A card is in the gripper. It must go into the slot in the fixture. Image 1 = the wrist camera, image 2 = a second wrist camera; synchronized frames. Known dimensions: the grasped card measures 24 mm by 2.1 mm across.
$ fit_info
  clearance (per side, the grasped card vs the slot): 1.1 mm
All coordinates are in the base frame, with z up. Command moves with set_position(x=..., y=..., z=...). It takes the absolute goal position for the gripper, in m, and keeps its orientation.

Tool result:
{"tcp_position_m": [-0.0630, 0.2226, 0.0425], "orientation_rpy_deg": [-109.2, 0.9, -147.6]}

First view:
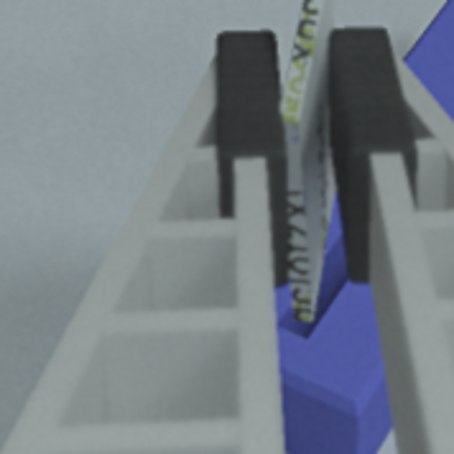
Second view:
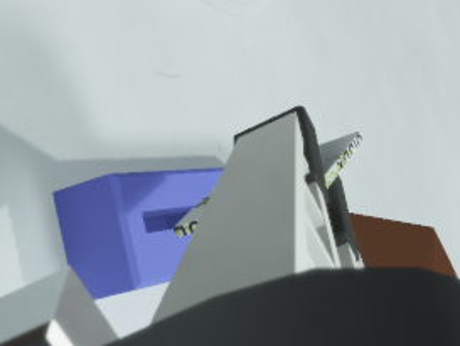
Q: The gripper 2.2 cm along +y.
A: set_position(x=-0.0630, y=0.2446, z=0.0425)
